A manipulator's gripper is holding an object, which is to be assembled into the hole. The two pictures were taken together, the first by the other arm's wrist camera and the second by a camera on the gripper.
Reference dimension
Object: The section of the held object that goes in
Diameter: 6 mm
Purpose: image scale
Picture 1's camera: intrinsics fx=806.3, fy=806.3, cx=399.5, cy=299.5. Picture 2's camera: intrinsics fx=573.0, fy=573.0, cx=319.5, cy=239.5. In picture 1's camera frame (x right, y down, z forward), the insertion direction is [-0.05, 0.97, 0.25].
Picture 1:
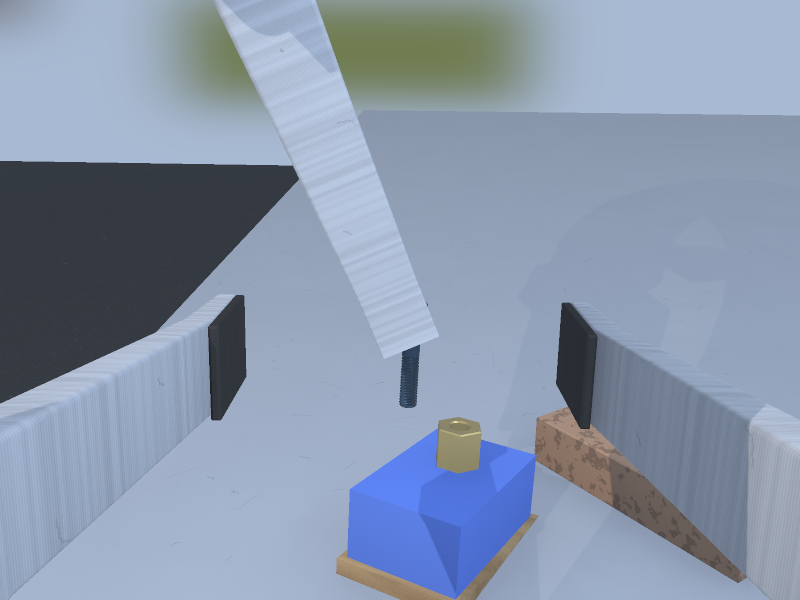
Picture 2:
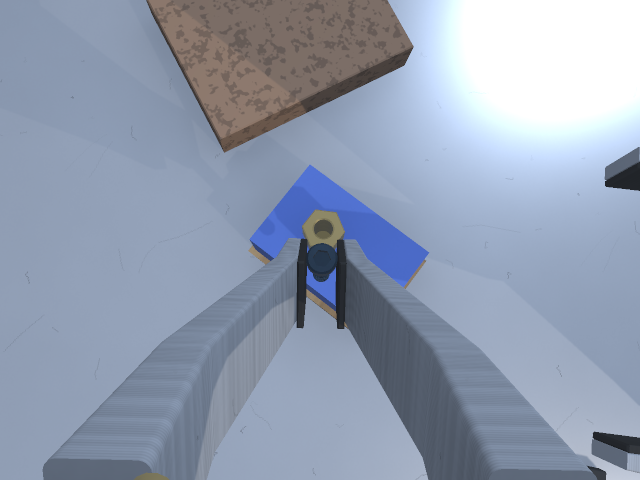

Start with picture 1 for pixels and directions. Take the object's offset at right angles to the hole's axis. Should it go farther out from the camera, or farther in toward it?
Farther out from the camera, 2.4 mm.
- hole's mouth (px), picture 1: (459, 425)
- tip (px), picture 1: (407, 404)
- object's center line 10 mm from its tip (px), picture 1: (409, 376)
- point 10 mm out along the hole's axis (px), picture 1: (461, 398)
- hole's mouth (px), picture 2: (323, 228)
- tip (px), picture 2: (321, 274)
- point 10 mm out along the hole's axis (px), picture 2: (323, 222)
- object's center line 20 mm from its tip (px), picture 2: (321, 265)
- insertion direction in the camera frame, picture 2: [0.00, 0.19, 0.98]
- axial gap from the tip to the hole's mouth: 7.1 mm
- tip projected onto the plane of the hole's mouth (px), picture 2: (321, 276)
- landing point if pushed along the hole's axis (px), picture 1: (406, 424)

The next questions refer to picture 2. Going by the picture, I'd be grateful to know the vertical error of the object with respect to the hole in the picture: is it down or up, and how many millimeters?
Down, 18.0 mm

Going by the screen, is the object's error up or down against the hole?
The error is down on the screen.
